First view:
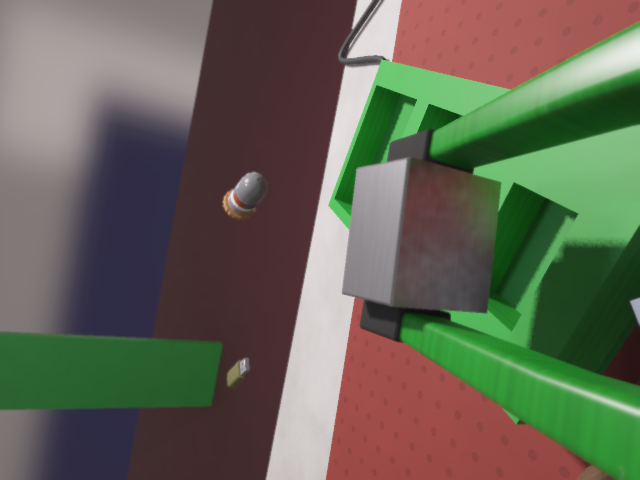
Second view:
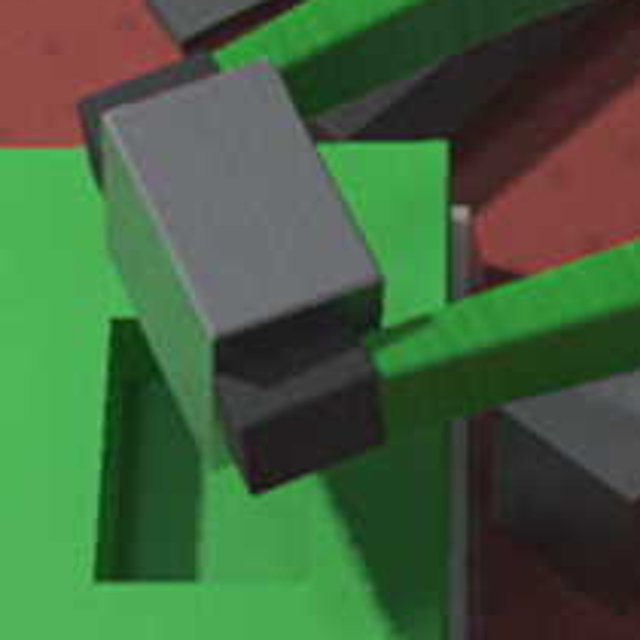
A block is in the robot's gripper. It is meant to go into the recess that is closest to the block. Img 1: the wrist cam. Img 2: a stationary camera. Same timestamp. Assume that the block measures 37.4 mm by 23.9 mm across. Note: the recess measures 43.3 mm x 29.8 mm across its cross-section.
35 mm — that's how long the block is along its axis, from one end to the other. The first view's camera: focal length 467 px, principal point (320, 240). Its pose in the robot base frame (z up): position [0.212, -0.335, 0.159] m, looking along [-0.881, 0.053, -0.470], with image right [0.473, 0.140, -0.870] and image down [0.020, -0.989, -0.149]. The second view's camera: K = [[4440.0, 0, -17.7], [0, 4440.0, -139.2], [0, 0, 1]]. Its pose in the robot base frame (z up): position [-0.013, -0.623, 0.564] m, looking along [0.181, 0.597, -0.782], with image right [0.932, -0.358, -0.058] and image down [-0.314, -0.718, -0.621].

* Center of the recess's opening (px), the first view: (512, 254)
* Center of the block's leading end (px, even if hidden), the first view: (464, 246)
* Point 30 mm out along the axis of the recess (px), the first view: (443, 238)
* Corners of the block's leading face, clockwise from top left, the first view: (444, 190), (501, 184), (487, 311), (431, 300)
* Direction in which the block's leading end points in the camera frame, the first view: [0.87, 0.13, 0.48]
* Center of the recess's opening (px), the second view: (207, 446)
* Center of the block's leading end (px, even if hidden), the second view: (239, 333)
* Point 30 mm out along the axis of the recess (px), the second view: (185, 330)
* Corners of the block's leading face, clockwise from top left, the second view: (112, 255), (264, 202), (371, 413), (214, 469)
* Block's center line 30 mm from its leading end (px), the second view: (241, 212)
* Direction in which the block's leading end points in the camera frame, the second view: [0.04, 0.61, 0.79]
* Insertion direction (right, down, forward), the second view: [0.14, 0.62, 0.77]
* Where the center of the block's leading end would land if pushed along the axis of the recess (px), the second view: (257, 439)
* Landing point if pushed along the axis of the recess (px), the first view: (528, 260)
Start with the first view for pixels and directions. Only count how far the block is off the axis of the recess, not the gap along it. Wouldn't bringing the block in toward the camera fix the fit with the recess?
No
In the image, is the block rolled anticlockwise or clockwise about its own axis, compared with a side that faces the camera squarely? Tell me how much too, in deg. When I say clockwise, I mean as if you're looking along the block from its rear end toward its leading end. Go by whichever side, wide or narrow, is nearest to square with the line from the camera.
Anticlockwise, 5°
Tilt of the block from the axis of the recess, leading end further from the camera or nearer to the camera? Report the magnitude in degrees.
Further, 5°
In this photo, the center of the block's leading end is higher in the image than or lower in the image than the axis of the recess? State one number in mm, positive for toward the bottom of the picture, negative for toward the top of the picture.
+1
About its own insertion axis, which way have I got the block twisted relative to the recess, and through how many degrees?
Counterclockwise, through 25 degrees.
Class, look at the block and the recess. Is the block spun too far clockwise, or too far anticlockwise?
anticlockwise
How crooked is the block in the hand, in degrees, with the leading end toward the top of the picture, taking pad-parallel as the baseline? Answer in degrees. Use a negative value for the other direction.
+3
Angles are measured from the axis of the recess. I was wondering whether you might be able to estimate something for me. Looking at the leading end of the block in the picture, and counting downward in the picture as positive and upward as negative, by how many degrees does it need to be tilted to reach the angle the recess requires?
+2°
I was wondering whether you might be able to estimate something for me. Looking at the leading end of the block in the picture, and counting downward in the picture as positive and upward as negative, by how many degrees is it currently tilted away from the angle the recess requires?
-2°
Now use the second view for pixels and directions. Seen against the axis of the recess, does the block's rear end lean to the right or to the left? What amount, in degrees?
Right, 5°
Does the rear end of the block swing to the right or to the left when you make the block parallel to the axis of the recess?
Left
